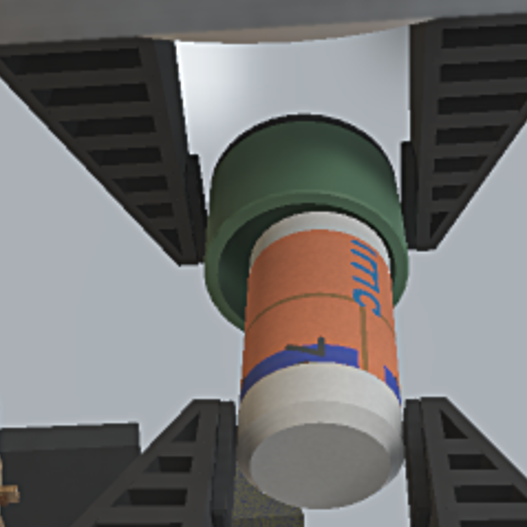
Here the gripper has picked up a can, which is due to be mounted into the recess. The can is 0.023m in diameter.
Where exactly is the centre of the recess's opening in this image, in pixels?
(306, 275)

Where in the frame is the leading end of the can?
(319, 259)

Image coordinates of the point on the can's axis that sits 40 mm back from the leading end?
(320, 448)

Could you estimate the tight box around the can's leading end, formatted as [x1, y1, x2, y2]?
[262, 214, 376, 301]

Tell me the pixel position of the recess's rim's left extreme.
(218, 280)

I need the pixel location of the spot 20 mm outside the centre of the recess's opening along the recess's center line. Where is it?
(310, 359)

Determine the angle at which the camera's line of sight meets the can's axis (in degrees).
40°

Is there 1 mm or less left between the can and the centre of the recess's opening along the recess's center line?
Yes

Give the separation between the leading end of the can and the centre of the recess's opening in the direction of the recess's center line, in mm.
0 mm

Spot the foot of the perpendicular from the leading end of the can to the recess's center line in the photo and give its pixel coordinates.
(307, 277)

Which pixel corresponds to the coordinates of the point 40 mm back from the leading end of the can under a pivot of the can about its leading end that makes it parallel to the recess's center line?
(329, 445)

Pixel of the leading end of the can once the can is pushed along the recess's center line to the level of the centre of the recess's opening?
(319, 258)

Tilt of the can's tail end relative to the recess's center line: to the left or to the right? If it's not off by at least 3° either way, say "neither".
neither

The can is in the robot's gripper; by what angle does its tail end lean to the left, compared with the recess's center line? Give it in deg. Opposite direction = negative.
2

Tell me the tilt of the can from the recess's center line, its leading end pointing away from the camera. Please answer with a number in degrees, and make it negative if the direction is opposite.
-1

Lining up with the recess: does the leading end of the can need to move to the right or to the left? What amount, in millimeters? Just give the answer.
Left, 2 mm

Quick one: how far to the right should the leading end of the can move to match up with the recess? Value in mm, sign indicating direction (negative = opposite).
-2

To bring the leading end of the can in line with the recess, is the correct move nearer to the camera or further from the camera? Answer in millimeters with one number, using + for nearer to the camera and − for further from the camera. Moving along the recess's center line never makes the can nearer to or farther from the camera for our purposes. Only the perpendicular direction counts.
-4

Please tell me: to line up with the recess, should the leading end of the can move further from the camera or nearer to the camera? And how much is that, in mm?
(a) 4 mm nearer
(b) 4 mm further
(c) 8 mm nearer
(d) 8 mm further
b
